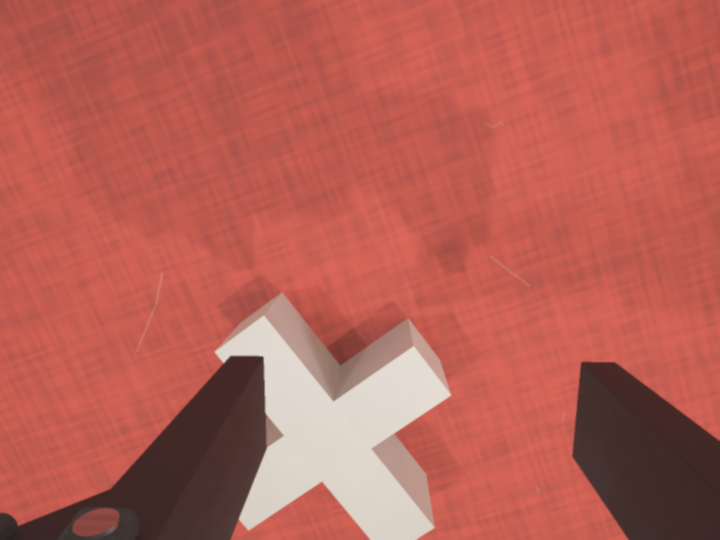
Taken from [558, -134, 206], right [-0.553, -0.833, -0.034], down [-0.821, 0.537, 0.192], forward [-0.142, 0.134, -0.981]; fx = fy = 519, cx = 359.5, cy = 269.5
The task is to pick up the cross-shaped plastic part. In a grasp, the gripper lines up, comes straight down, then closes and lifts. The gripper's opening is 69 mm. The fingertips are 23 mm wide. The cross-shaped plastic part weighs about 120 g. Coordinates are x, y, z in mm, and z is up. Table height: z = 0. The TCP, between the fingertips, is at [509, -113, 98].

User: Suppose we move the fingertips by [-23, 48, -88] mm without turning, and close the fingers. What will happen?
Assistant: It's held firmly, and lifts cleanly.
